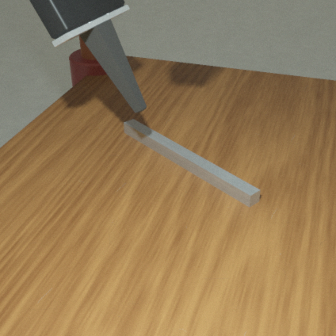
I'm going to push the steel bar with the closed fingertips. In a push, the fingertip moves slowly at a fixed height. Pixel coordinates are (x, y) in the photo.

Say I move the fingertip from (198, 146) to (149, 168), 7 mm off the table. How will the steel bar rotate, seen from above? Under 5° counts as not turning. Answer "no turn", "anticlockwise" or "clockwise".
anticlockwise
